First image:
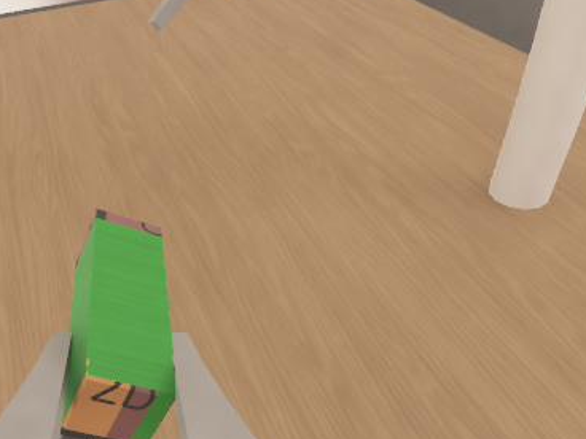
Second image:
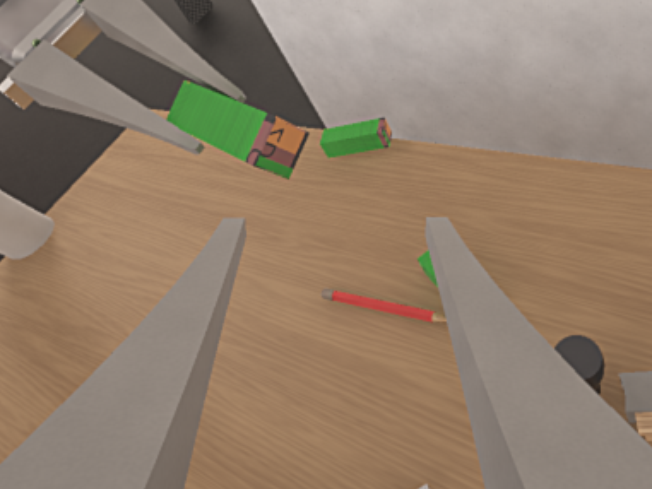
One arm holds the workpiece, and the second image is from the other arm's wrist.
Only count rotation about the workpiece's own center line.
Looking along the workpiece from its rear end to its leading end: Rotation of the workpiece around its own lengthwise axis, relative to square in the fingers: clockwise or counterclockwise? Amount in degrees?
clockwise, 19.2°
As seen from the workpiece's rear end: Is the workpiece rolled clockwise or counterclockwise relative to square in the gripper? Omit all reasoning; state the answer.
clockwise
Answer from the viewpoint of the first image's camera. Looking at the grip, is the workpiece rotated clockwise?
yes
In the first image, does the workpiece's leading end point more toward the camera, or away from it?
away
